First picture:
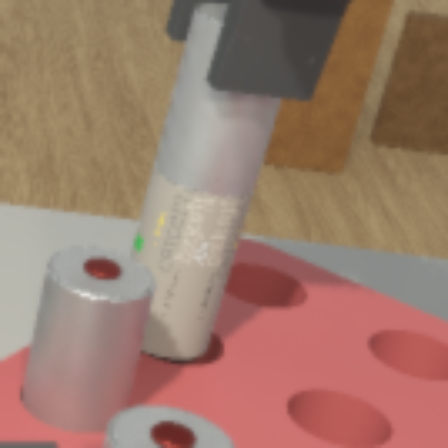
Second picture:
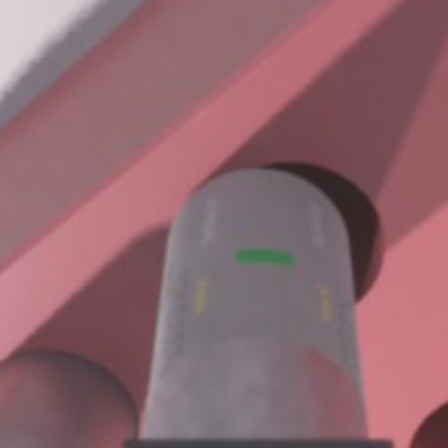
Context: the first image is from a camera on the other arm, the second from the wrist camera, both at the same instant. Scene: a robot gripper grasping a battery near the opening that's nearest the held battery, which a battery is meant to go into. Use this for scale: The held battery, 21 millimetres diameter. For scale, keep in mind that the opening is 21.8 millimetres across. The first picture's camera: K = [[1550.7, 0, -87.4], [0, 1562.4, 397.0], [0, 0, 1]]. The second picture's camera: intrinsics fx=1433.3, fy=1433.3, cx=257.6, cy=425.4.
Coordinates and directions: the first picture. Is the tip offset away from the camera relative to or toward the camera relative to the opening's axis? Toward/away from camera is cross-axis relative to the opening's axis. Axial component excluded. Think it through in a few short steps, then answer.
The first picture: tip at [159, 336], opening at [175, 339]
The second picture: tip at [258, 251], opening at [291, 247]
Let g be the gap along the axis, d the offset away from the first picture's camera, and s the offset to the right in the first picture
s ≈ -3.4 mm
In the first picture it looks -0.2 mm out along the axis: 0.88 g + 0.47 d = -0.2
In the second picture it looks 0.7 mm out along the axis: 0.49 g - 0.81 d + 0.32 s = 0.7
Solving: g = 0.7 mm, d = -1.8 mm
Answer: toward
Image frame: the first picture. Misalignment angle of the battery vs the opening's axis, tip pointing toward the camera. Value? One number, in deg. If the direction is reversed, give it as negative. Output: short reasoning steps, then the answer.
Tip at [159, 336]
50 mm back along its center line: [220, 116]
If it were straight, that would be at [212, 119]
The difference has a component of 5.1 px away from the camera
At about 1.76 px/mm, that's 5.1 / 1.76 = 2.9 mm
Its rear end leans asin(2.9 / 50) = 3° that way, so its tip points toward the camera
Answer: 3
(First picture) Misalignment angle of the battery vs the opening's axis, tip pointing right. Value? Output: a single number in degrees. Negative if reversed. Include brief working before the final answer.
Tip at [159, 336]
50 mm back along its center line: [220, 116]
If it were straight, that would be at [212, 119]
The difference has a component of 7.1 px right
At about 5.05 px/mm, that's 7.1 / 5.05 = 1.4 mm
Its rear end leans asin(1.4 / 50) = 2° that way, so its tip points left
Answer: -2
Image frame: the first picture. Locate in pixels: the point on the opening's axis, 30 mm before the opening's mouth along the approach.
[206, 214]
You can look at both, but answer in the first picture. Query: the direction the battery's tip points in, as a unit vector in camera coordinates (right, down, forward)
[-0.17, 0.86, 0.48]
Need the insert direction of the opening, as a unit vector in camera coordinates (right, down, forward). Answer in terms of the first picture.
[-0.13, 0.84, 0.53]
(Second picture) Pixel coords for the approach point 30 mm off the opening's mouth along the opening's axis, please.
[281, 395]
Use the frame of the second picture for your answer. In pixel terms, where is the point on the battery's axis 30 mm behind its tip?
[257, 390]
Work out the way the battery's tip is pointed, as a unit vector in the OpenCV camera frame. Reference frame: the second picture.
[0.00, -0.56, 0.83]
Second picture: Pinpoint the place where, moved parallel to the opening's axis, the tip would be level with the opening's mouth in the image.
[258, 248]
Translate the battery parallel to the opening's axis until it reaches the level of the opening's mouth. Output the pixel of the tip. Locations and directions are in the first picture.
[158, 339]
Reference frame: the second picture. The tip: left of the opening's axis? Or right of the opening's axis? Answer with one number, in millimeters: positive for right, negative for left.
-3.8
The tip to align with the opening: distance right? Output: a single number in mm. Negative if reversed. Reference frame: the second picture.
3.8
